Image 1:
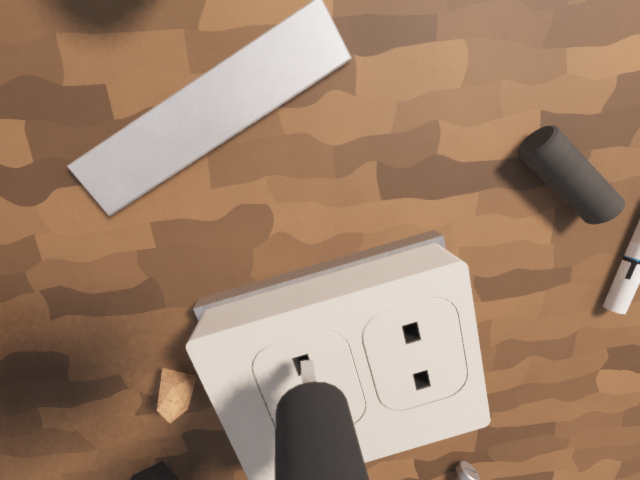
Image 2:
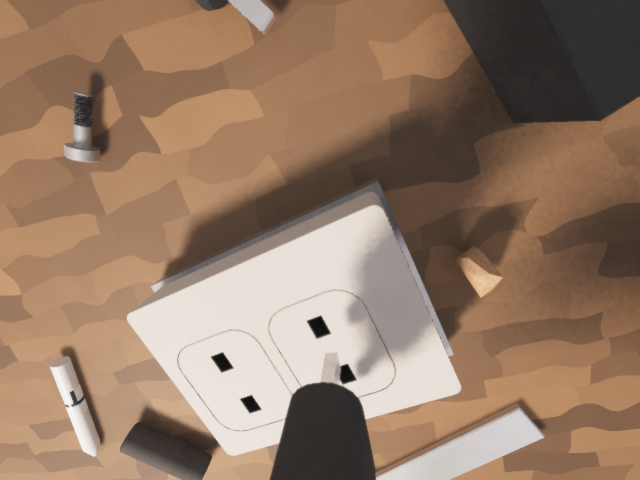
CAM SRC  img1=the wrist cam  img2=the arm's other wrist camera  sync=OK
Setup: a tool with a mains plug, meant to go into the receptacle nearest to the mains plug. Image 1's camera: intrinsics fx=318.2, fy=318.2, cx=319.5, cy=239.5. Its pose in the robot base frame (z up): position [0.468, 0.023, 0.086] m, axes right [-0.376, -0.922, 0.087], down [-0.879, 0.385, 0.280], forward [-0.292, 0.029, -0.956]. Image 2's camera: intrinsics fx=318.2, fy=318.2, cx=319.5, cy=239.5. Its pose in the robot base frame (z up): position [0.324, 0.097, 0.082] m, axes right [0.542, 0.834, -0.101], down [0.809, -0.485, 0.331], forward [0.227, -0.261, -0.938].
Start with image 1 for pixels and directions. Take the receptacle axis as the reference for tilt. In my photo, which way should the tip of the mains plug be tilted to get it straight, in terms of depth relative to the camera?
Toward the camera
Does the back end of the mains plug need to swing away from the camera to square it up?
Yes
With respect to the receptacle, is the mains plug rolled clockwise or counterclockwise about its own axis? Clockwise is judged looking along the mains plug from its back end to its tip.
clockwise
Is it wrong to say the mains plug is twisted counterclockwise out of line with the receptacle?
Yes
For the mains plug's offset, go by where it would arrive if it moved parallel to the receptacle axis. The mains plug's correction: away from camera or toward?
Away from the camera.
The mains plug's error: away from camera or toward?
Toward the camera.
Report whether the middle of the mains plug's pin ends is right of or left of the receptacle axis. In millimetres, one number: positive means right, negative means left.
-1.6
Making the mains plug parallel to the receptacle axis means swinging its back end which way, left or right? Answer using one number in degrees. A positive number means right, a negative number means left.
-2
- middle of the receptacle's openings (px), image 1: (311, 388)
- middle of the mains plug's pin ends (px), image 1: (307, 395)
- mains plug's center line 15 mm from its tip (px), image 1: (311, 432)
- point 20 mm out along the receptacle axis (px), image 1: (314, 434)
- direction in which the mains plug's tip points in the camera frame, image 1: [-0.12, -0.25, 0.96]
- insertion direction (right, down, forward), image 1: [-0.09, -0.28, 0.96]
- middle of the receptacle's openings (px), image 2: (332, 351)
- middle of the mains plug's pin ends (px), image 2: (339, 385)
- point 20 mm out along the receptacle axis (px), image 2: (328, 394)
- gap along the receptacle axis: 10.1 mm
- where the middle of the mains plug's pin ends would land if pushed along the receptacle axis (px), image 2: (340, 364)
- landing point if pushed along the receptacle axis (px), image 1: (306, 375)
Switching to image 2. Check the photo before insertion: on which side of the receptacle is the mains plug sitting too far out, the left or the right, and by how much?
The right, 3.2 mm
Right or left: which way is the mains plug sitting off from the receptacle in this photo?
right
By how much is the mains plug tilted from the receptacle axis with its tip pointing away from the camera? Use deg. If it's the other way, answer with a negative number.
-2
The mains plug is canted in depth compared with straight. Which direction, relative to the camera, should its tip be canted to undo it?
Away from the camera
